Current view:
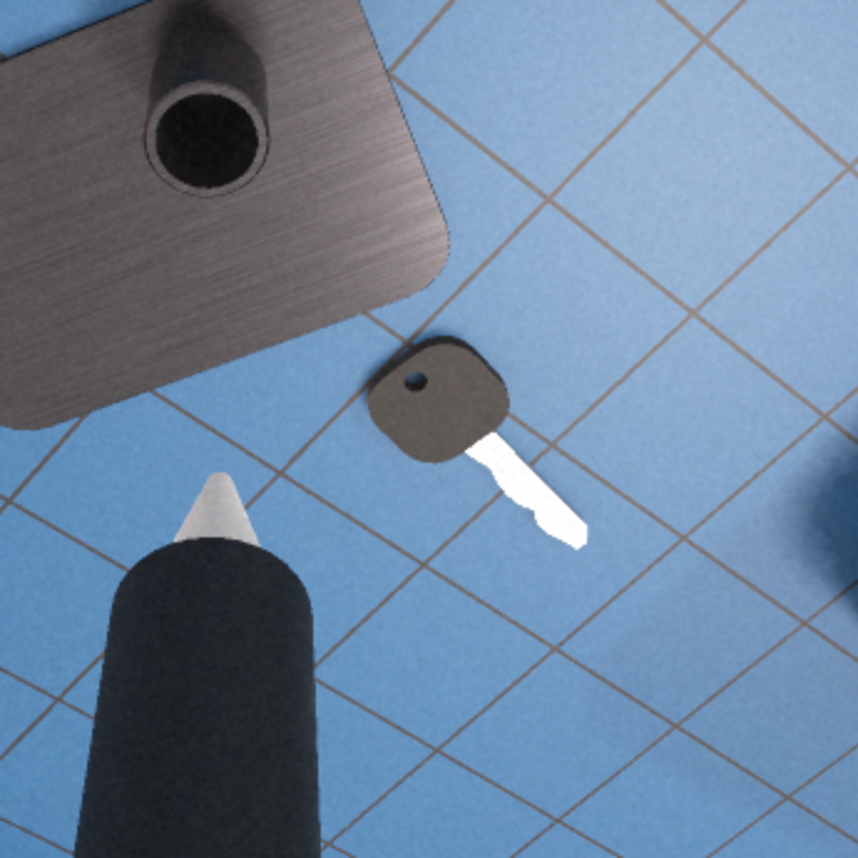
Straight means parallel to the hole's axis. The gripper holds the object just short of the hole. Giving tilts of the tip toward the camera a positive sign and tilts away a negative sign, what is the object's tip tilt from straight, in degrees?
-3°
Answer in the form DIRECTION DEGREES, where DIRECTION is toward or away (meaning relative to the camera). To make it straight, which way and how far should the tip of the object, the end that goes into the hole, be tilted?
toward 3
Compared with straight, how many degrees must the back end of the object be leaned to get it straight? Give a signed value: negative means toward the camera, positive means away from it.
+3°
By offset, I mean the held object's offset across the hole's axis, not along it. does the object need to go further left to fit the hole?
yes
